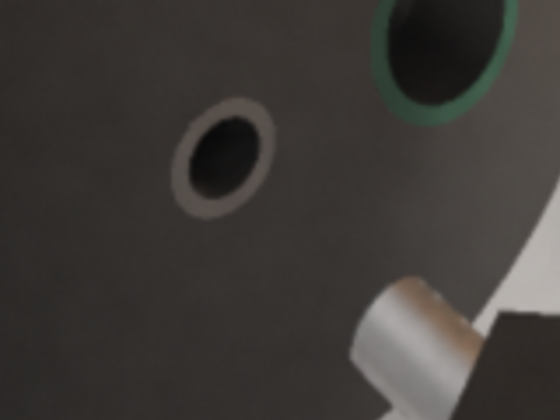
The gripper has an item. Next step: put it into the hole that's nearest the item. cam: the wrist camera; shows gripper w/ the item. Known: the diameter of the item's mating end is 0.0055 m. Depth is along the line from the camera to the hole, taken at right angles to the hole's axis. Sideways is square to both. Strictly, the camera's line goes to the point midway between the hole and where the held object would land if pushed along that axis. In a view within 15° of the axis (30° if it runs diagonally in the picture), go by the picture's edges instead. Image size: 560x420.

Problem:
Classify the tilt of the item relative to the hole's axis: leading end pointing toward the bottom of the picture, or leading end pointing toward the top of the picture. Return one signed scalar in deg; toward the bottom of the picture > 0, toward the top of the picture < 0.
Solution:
-9
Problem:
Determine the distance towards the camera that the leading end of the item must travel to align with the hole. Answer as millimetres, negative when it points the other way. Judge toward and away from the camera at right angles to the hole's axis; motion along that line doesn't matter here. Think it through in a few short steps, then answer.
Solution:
Leading end at (381, 313), hole at (225, 157)
Gap along the axis ≈ 24.8 mm
Pushed straight in, it lands at (173, 175)
Its miss has a component of 32.8 px nearer to the camera
Scale that way ≈ 10.45 px/mm
Offset = 32.8 / 10.45 = 3.1 mm
Final answer: -3.1
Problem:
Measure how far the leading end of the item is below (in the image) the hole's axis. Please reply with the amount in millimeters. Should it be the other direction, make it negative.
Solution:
2.8
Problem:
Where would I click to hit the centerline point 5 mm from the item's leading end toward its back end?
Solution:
(438, 370)
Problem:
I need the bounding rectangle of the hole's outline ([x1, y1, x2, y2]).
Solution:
[187, 116, 260, 199]
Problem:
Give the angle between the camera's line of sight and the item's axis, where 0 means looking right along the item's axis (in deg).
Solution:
60
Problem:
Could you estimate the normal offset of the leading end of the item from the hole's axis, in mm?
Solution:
4.2
